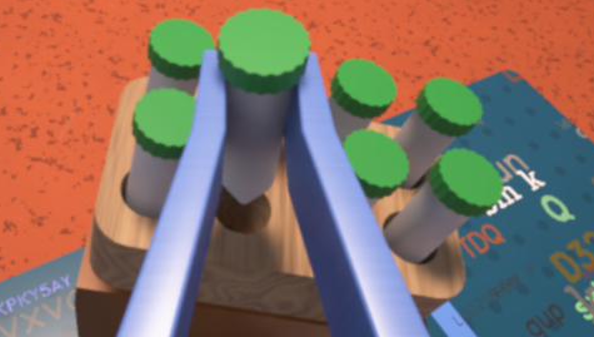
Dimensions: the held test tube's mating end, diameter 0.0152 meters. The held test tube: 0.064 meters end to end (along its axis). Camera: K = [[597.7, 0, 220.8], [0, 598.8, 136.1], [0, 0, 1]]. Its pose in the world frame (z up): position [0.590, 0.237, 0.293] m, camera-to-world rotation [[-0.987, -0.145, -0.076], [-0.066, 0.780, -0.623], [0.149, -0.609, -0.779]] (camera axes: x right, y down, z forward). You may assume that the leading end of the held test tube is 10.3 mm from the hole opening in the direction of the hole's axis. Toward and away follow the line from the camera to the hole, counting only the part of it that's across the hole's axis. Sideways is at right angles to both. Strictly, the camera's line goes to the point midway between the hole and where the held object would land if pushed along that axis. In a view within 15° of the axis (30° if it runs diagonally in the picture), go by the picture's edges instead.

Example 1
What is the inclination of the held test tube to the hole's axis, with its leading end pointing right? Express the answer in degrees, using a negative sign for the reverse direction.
+9
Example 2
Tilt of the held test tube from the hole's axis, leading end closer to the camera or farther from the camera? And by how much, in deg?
Farther, 6°
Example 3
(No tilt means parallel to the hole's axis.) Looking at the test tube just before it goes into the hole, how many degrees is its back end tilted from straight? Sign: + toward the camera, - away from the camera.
+6°
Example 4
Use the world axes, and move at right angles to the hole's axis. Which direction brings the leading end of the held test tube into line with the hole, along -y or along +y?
-y
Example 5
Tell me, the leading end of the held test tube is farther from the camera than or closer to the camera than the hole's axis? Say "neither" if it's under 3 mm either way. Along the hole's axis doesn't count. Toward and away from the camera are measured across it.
Closer
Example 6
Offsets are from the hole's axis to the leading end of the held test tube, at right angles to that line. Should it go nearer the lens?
No
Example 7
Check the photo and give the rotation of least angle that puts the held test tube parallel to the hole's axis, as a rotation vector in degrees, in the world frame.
[3, -11, 0]
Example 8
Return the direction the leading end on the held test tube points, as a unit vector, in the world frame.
[-0.11, -0.05, -0.99]
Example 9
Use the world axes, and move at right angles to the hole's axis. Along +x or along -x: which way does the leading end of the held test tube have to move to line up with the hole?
-x
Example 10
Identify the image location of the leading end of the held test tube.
(243, 198)
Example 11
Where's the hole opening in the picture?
(241, 206)
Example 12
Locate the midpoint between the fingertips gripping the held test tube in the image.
(255, 87)
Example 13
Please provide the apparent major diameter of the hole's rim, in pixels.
62 px
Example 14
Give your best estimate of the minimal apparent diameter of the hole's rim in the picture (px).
51 px
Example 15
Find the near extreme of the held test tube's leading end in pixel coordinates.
(241, 203)
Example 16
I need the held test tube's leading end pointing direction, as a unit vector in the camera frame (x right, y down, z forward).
[-0.03, 0.58, 0.81]
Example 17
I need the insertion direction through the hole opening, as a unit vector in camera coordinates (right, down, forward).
[-0.23, 0.60, 0.77]
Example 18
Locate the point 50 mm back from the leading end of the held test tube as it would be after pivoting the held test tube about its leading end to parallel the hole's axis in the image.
(300, 82)
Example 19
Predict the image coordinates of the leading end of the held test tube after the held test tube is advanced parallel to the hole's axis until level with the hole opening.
(235, 215)
